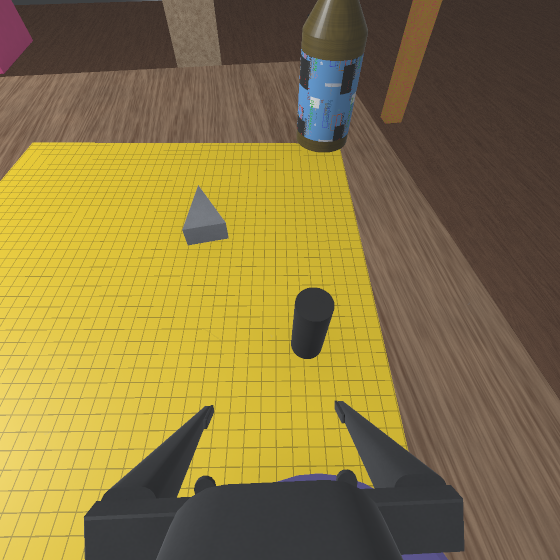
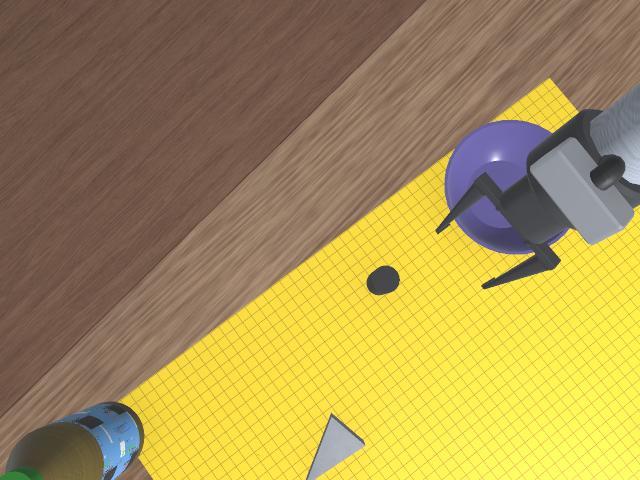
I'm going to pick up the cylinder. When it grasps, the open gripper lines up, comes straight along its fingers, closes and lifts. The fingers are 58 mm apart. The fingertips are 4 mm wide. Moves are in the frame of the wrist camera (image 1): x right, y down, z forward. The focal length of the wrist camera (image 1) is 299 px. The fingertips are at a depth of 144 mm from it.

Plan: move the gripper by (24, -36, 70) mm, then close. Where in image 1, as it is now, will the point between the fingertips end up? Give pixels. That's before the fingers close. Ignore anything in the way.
(309, 315)

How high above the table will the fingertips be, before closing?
34 mm

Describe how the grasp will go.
It's held firmly, and lifts cleanly.

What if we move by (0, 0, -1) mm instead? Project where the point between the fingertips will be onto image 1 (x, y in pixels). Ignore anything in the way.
(274, 407)

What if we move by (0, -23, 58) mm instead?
(276, 336)

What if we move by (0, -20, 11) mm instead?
(274, 358)
